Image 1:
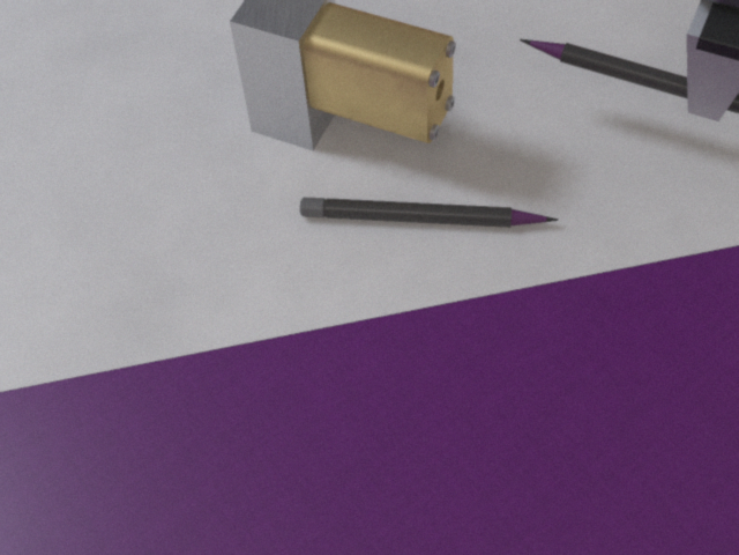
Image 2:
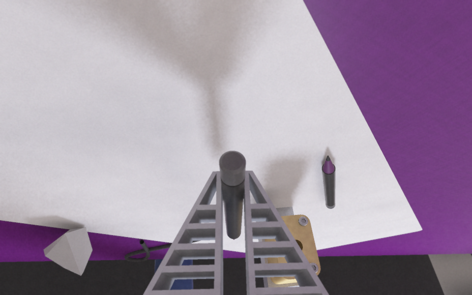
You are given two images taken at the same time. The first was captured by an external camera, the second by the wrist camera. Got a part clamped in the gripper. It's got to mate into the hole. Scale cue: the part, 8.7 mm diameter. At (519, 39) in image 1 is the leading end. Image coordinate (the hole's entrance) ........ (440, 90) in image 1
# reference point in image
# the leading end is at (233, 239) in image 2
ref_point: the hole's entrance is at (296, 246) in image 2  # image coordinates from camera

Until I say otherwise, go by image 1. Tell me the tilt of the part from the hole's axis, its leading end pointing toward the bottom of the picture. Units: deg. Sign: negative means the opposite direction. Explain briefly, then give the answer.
Leading end at (519, 39)
50 mm back along its center line: (632, 72)
If it were straight, that would be at (632, 70)
The difference has a component of 1.3 px toward the bottom of the picture
At about 2.45 px/mm, that's 1.3 / 2.45 = 0.5 mm
Its back end leans asin(0.5 / 50) = 1° that way, so its leading end points toward the top of the picture
Final answer: -1
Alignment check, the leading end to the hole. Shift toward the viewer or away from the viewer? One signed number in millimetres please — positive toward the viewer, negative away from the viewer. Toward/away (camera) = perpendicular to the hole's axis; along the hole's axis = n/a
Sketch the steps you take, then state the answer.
Image 1: leading end at (519, 39), hole at (440, 90)
Image 2: leading end at (233, 239), hole at (296, 246)
Let g be the gap along the axis, d the offset away from image 1's camera, and s the offset downward in image 1
s ≈ -29.0 mm
In image 1 it looks 26.8 mm out along the axis: 0.97 g + 0.25 d + 0.01 s = 26.8
In image 2 it looks -28.2 mm across the axis (down is positive): -0.98 d - 0.18 s = -28.2
Solving: g = 19.1 mm, d = 34.1 mm
Final answer: 34.1
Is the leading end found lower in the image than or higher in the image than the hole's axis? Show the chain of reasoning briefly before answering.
Leading end at (519, 39), hole at (440, 90)
Gap along the axis ≈ 19.0 mm
Pushed straight in, it lands at (478, 28)
Its miss has a component of 69.8 px toward the top of the picture
Scale that way ≈ 2.41 px/mm
Offset = 69.8 / 2.41 = 29.0 mm
Final answer: higher
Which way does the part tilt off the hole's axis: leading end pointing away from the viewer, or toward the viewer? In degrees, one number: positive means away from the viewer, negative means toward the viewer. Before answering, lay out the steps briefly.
If it were straight, the part would be seen about 78° from end-on
It's seen about 80° from end-on
Its back end leans 80 - 78 = 2° away from the viewer, so its leading end points toward the viewer
Final answer: -2
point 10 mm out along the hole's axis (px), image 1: (462, 96)
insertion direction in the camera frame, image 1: [-0.91, -0.31, 0.26]
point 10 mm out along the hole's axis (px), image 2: (299, 243)
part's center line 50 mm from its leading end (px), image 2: (233, 216)
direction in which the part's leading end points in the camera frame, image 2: [0.00, 0.51, 0.86]
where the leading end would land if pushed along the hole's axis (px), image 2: (233, 244)
